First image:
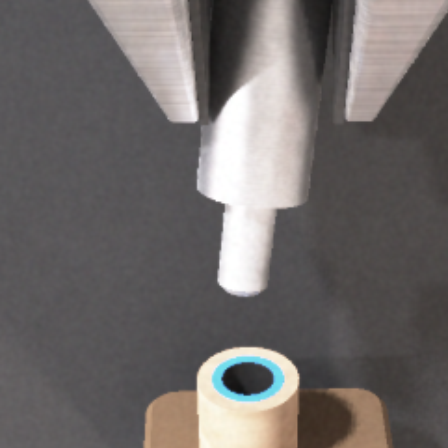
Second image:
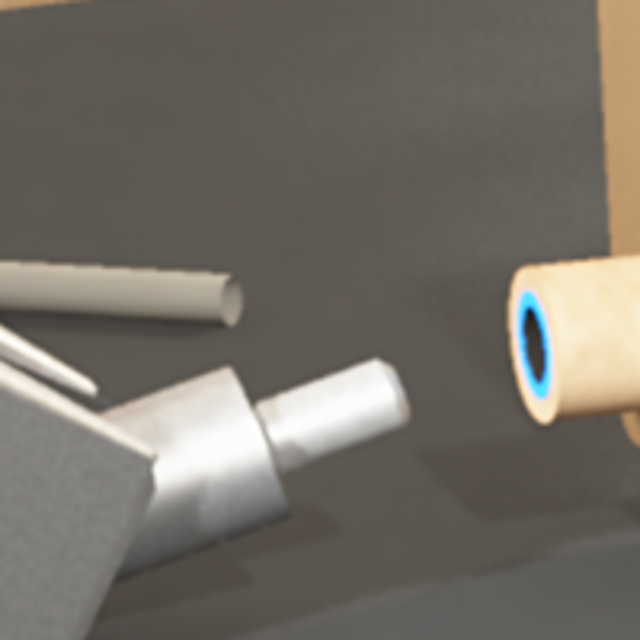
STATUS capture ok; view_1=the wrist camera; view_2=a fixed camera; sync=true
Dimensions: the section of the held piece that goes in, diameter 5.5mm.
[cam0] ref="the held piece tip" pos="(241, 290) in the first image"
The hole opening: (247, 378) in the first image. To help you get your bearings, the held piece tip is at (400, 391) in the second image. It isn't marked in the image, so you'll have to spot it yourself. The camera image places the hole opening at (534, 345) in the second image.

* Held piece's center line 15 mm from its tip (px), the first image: (256, 154)
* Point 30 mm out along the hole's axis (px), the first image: (246, 143)
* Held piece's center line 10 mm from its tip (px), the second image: (273, 438)
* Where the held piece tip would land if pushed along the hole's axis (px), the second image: (538, 375)
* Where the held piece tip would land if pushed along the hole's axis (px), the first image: (242, 366)

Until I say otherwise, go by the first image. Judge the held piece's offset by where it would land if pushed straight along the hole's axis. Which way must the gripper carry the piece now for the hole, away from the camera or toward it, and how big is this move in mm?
Toward the camera, 2.2 mm.

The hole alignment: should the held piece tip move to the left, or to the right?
Right

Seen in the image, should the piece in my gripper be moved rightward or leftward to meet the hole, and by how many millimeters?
Rightward, 0.6 mm

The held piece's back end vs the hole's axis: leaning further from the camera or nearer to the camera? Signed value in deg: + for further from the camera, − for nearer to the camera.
16

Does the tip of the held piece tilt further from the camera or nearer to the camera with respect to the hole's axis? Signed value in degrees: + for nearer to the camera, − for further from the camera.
16

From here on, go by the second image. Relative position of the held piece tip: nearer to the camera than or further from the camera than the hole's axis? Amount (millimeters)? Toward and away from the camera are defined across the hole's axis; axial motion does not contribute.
0.0 mm

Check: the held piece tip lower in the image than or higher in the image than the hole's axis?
Lower

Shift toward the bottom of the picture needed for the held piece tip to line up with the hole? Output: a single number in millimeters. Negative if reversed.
-2.3
